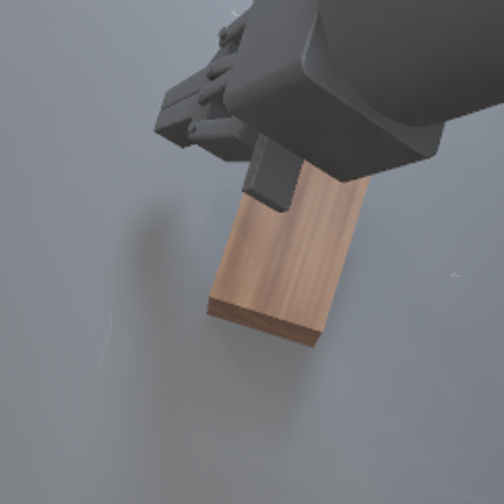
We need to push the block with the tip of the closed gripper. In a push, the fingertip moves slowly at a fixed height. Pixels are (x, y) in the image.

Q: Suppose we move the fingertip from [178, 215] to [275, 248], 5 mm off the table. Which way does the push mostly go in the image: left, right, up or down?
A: right

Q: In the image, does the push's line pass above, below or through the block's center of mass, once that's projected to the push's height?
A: Through it

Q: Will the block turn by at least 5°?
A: No.
